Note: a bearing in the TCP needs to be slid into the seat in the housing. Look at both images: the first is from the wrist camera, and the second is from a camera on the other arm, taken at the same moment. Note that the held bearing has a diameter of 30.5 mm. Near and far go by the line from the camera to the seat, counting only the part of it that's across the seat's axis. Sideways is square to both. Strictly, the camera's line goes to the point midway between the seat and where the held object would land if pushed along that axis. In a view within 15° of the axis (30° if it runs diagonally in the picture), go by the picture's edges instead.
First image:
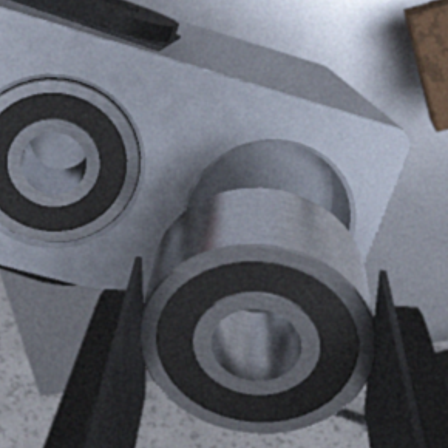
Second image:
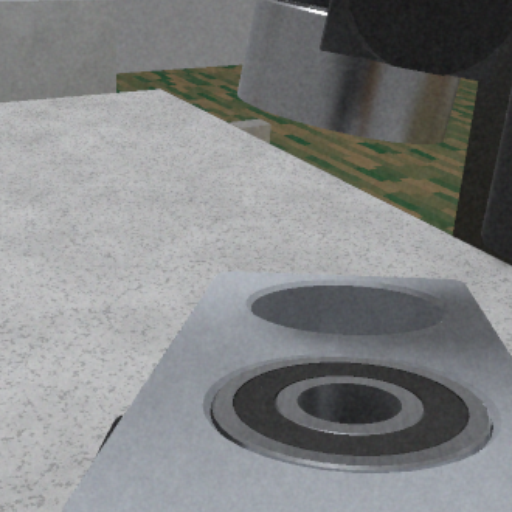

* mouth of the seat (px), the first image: [269, 223]
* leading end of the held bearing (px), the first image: [257, 280]
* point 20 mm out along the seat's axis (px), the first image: [290, 272]
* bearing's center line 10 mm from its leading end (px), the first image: [256, 325]
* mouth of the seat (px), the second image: [346, 304]
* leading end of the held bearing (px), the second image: [339, 114]
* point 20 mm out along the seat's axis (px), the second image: [349, 181]
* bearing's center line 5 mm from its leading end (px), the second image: [347, 81]
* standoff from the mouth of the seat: 30.6 mm
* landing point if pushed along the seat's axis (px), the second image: [334, 317]
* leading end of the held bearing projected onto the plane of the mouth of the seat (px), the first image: [231, 202]
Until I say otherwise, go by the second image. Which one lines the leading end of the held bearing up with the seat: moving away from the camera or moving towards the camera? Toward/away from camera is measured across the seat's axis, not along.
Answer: away
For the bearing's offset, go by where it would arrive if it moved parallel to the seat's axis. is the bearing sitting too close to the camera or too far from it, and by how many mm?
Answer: too close to the camera, 8.0 mm
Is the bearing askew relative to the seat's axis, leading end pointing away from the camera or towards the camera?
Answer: away
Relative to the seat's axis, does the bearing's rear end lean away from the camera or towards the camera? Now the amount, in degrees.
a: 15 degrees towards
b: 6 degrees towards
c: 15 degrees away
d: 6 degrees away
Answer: b
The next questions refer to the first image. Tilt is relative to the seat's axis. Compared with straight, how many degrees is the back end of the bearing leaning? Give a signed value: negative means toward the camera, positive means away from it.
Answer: +5°
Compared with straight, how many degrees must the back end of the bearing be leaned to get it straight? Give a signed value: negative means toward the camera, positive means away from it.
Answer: -5°
